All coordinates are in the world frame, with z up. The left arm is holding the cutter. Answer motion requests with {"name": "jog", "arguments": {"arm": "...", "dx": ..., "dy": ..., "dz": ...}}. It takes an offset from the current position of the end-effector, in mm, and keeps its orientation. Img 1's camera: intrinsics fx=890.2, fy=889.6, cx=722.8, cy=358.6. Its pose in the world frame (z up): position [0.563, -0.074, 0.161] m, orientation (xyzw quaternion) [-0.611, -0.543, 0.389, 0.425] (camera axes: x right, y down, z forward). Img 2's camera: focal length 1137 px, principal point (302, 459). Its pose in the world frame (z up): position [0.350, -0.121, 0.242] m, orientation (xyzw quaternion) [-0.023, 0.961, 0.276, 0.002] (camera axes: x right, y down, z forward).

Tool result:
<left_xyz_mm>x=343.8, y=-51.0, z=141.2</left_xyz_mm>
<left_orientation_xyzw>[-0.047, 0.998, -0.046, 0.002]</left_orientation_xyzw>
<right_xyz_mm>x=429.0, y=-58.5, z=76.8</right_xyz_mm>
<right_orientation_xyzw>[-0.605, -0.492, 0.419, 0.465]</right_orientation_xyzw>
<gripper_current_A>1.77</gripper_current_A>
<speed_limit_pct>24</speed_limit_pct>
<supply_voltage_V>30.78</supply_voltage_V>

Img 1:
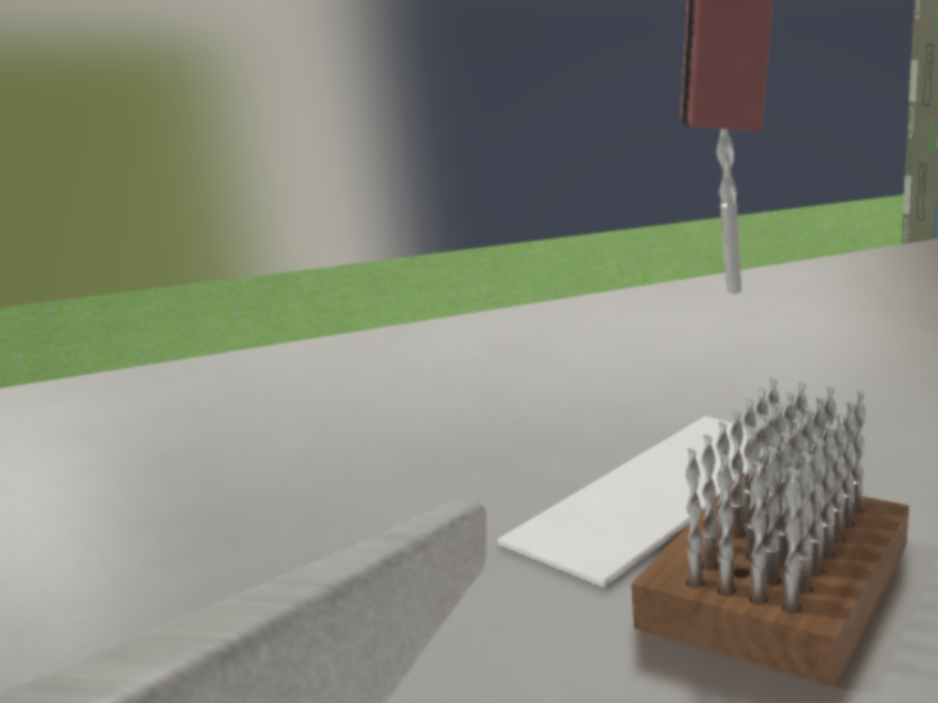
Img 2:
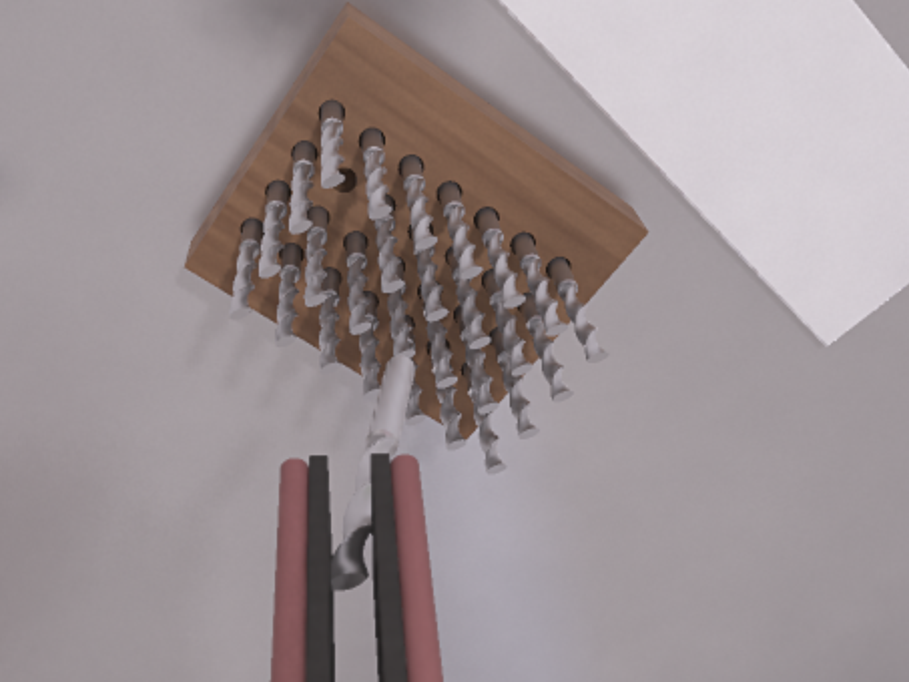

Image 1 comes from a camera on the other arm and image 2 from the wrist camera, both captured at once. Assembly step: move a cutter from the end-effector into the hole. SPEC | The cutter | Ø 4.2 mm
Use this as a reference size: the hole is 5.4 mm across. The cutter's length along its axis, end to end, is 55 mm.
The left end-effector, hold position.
{"name": "jog", "arguments": {"arm": "left", "dx": 0.0, "dy": 0.0, "dz": 0.0}}

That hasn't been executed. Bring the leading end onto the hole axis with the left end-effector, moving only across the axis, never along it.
{"name": "jog", "arguments": {"arm": "left", "dx": 6.9, "dy": 0.2, "dz": 0.0}}
